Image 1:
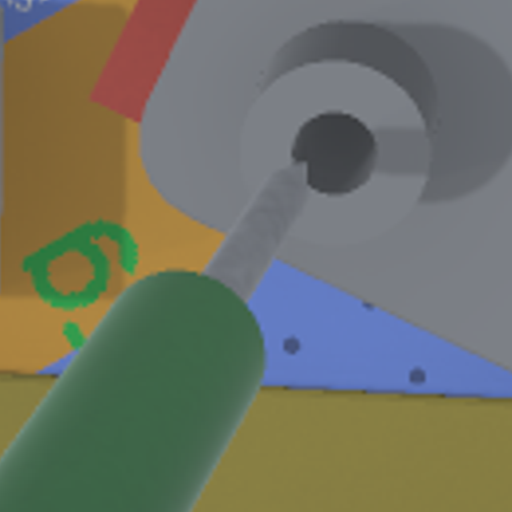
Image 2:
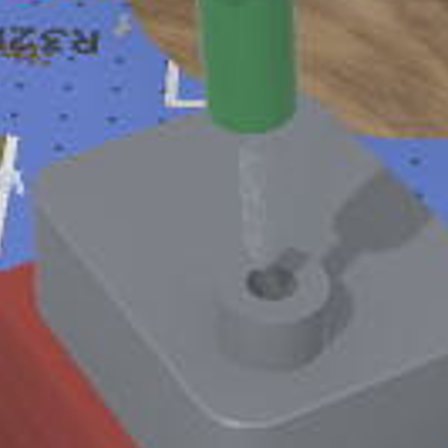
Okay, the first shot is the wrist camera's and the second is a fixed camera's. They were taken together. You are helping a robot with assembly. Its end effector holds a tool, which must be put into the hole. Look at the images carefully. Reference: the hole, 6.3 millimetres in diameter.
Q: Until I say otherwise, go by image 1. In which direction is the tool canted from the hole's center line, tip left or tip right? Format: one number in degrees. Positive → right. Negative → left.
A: 7
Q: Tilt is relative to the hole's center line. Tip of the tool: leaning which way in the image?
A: Right
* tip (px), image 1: (303, 165)
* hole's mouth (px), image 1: (334, 153)
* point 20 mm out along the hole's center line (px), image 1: (300, 274)
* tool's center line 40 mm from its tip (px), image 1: (124, 442)
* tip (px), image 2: (261, 270)
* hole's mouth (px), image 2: (272, 282)
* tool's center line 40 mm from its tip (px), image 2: (247, 28)
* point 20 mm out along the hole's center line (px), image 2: (278, 157)
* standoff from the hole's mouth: 3.2 mm
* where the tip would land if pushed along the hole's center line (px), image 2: (260, 290)
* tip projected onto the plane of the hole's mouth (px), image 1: (308, 147)
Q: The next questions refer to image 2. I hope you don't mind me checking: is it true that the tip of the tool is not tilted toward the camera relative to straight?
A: Yes
